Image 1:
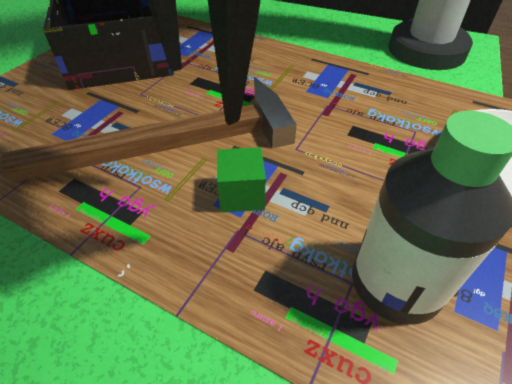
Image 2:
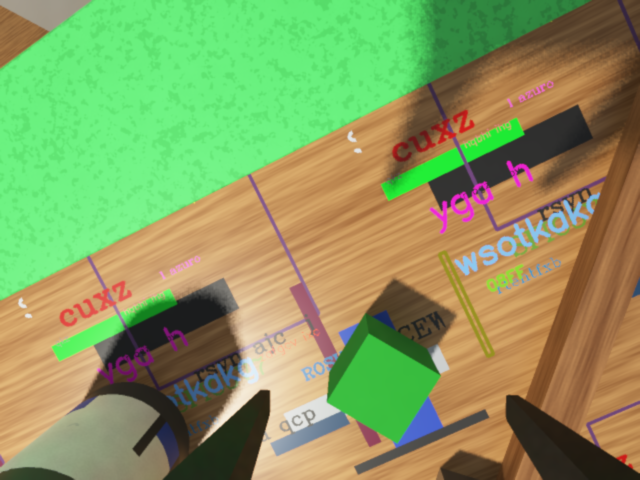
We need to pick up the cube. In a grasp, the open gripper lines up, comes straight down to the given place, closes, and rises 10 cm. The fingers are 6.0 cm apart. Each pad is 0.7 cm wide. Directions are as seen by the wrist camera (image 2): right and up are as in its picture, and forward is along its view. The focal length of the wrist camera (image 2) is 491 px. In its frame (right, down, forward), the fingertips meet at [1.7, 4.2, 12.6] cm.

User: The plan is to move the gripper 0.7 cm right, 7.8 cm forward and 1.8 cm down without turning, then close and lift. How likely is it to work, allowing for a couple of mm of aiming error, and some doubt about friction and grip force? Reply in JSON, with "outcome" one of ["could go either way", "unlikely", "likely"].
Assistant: {"outcome": "likely"}
